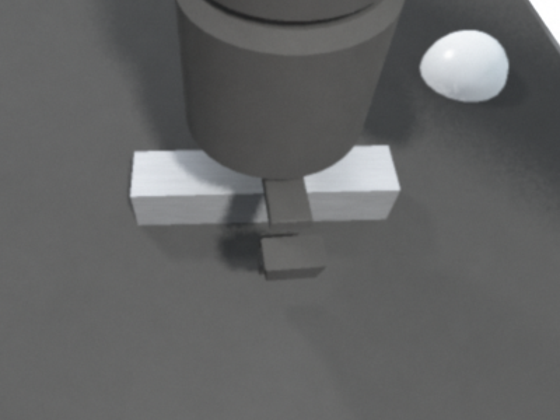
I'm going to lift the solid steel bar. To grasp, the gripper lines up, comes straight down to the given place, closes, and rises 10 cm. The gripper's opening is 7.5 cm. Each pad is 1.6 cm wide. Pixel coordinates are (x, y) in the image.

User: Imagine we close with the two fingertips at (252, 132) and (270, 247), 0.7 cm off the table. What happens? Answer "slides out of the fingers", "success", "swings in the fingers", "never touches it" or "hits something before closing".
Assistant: success
